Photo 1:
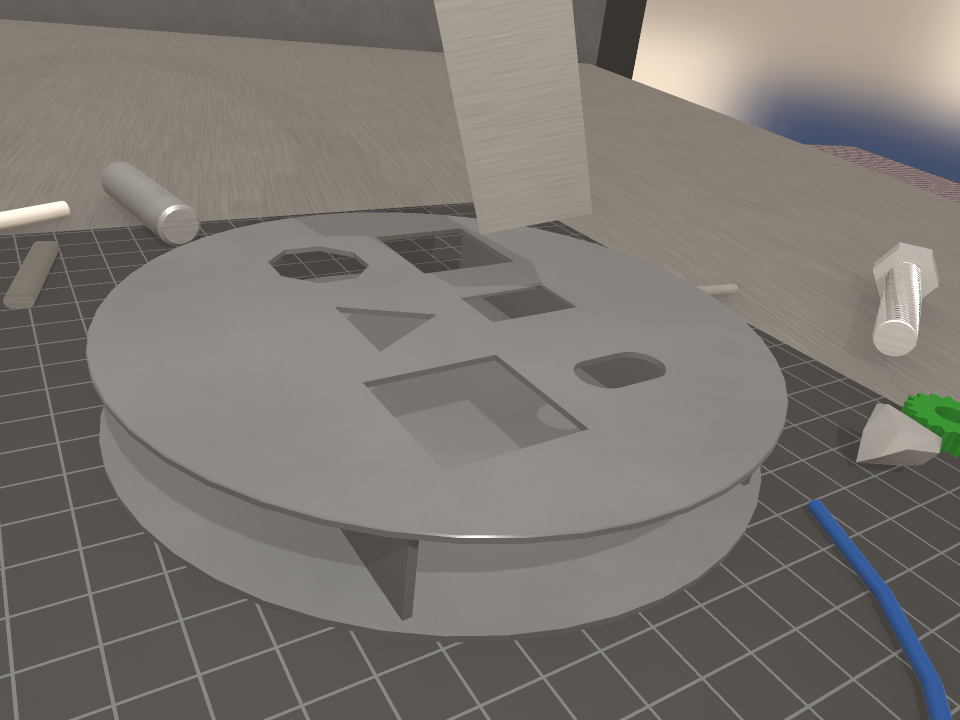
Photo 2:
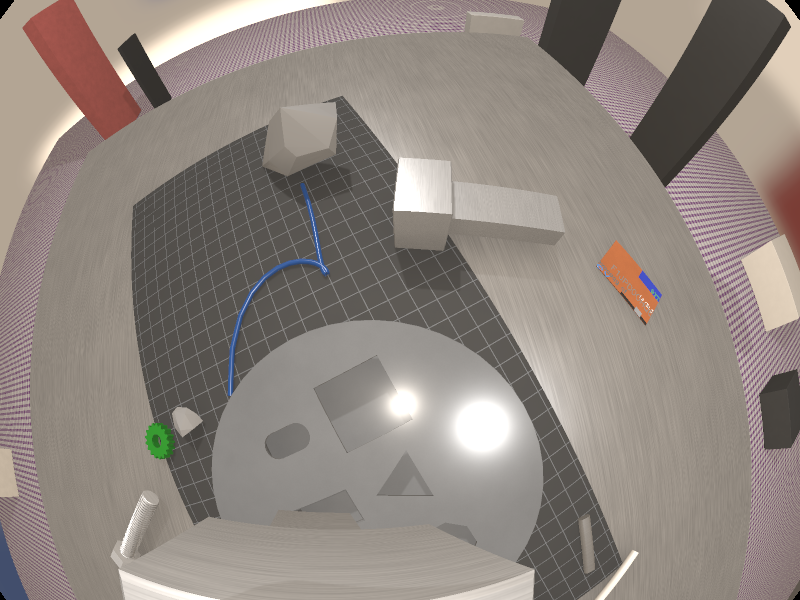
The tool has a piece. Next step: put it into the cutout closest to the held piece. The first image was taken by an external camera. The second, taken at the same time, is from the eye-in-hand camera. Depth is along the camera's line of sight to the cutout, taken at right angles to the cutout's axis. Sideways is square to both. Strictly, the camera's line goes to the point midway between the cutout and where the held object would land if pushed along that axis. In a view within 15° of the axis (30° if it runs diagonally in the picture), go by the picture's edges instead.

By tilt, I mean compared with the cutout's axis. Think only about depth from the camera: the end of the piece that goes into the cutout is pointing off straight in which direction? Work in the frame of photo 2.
Away from the camera
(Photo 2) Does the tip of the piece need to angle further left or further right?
Further right
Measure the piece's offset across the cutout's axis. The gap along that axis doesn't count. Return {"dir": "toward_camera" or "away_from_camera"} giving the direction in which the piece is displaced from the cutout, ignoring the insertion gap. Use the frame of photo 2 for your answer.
{"dir": "toward_camera"}
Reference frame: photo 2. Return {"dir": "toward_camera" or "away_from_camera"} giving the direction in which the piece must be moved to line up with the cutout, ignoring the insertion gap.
{"dir": "away_from_camera"}
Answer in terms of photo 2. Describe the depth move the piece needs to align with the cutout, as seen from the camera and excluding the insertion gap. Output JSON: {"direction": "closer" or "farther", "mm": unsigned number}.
{"direction": "farther", "mm": 4.9}
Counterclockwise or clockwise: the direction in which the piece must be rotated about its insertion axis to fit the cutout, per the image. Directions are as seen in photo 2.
counterclockwise
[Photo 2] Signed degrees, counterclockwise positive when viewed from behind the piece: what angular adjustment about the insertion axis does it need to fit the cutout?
+29.0
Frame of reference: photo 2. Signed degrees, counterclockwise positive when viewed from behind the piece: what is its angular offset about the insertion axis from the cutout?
-29.0
